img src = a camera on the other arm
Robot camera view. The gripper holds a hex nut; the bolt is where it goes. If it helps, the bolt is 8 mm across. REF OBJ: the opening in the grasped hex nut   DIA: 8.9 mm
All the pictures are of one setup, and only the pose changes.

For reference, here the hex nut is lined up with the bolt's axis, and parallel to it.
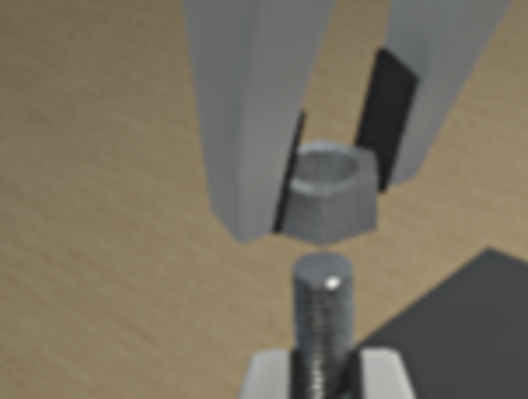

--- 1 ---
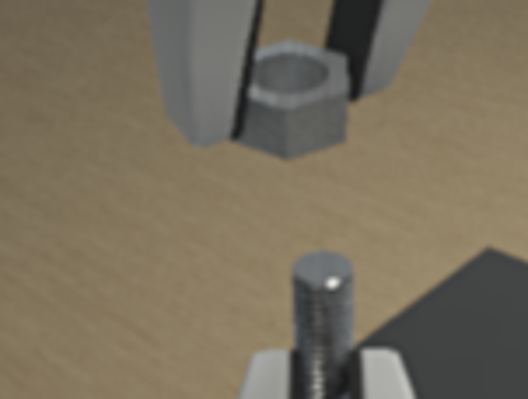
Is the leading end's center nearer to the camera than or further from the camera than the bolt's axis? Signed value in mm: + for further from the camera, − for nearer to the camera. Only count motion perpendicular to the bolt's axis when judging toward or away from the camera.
-2.8

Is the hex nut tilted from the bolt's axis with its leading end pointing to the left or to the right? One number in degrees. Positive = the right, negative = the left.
-1

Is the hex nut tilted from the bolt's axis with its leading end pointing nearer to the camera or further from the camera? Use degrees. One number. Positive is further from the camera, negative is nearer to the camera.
9

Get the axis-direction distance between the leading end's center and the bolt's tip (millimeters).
20.8 mm

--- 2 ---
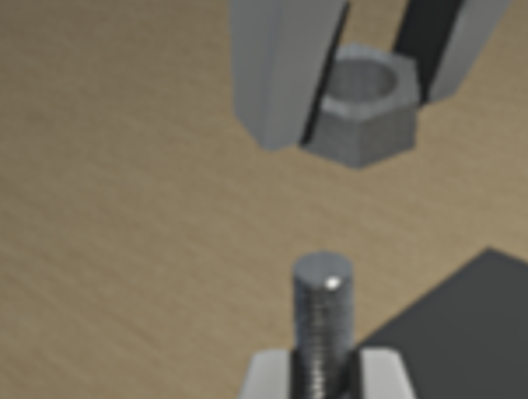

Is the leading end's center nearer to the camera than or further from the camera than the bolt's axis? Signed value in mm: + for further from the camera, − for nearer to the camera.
-4.7

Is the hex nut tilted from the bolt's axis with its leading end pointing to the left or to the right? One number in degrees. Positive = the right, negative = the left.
-1

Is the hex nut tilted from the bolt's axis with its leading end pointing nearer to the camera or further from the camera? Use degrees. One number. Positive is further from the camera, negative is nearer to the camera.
12

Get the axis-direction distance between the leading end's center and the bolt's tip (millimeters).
21.0 mm

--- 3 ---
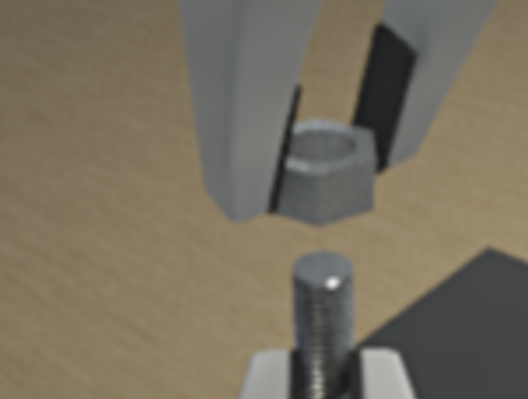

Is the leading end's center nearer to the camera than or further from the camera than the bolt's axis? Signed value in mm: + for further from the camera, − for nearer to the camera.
-1.4

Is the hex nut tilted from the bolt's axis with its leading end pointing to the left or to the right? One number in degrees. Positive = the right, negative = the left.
0

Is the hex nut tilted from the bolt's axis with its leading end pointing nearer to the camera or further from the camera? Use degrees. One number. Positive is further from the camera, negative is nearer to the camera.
0

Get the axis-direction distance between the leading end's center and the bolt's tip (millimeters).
10.6 mm

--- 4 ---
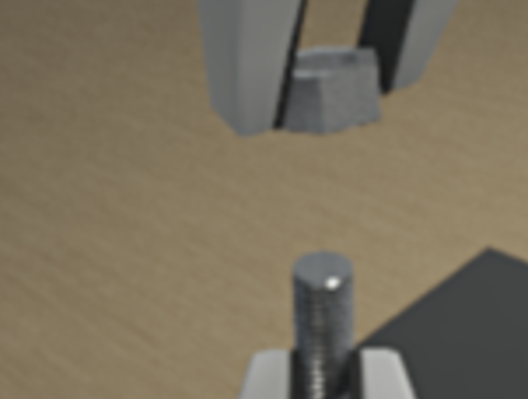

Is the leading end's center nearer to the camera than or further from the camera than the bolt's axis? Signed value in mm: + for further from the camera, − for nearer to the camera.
2.6

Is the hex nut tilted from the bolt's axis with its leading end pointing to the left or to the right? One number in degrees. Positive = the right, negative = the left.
5

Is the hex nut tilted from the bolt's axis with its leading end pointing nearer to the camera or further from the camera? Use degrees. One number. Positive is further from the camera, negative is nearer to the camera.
-8

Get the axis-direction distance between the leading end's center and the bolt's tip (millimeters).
19.2 mm

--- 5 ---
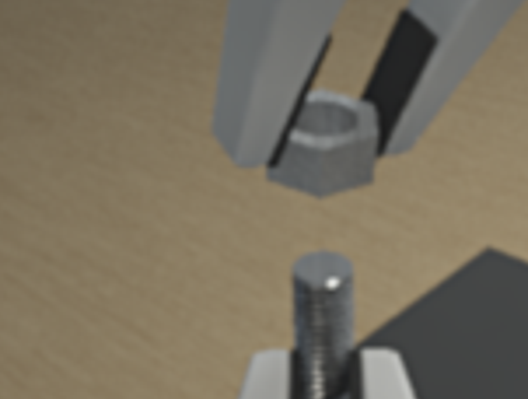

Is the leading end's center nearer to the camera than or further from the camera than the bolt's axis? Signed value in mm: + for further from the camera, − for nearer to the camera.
3.0

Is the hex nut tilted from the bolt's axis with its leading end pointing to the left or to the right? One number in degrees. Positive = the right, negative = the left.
-3

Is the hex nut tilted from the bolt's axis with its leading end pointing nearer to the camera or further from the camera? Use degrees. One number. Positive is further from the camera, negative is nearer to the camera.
4

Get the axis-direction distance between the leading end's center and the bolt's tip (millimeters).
12.4 mm

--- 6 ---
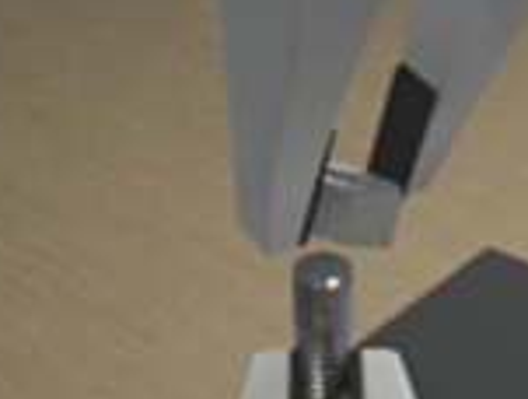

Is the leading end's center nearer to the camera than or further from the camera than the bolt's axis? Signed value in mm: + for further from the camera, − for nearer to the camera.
1.4

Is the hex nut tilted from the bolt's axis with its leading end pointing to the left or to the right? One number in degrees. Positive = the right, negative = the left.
-14

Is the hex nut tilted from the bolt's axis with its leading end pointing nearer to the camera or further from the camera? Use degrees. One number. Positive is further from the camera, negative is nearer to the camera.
-17

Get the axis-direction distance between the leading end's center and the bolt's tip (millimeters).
4.4 mm

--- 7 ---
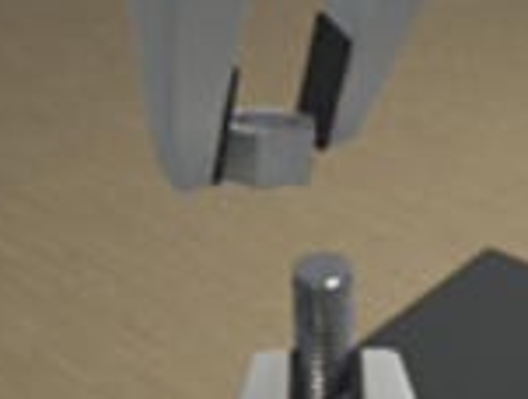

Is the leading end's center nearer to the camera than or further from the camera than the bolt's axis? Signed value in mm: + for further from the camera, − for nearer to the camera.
8.4

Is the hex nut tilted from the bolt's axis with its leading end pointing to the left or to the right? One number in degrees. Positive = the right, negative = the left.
-4

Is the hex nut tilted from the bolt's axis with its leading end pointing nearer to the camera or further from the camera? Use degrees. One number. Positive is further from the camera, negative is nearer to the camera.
-11

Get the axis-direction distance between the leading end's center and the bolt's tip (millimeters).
9.1 mm
